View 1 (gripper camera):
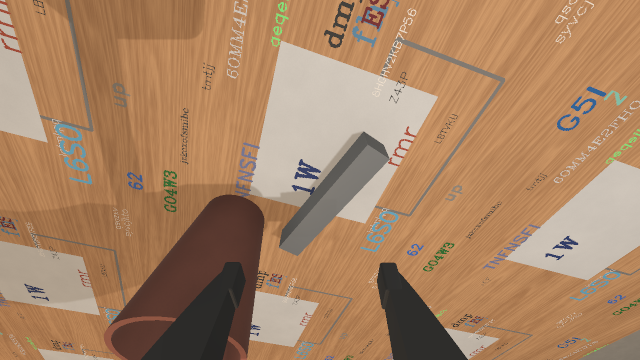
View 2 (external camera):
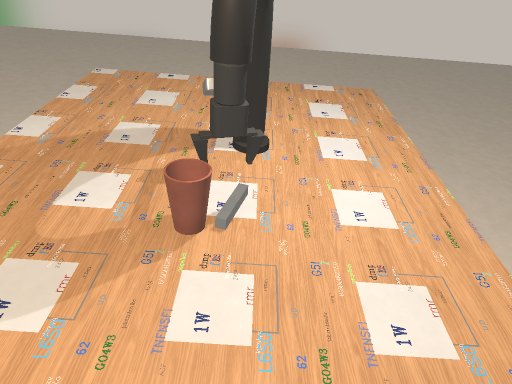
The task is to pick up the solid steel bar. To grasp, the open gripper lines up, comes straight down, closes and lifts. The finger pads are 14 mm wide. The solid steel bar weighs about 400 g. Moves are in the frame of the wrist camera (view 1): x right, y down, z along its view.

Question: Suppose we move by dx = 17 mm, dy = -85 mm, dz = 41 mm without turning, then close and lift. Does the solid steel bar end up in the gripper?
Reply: No

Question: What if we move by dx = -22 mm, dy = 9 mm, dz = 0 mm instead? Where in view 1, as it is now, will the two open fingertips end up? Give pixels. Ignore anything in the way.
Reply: (201, 288) and (335, 289)

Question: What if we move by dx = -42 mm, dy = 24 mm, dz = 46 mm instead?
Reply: (203, 282) and (303, 283)

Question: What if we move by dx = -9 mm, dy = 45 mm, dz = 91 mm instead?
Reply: (264, 285) and (344, 285)

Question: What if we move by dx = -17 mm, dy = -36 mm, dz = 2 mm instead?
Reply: (213, 203) and (345, 203)

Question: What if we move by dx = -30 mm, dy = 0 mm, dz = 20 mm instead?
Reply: (204, 260) and (321, 260)

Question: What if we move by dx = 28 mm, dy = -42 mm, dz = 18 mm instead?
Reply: (299, 191) and (418, 191)

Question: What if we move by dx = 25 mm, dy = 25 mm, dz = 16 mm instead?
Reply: (294, 303) and (414, 304)

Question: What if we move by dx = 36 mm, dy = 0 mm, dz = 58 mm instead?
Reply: (314, 244) and (408, 244)
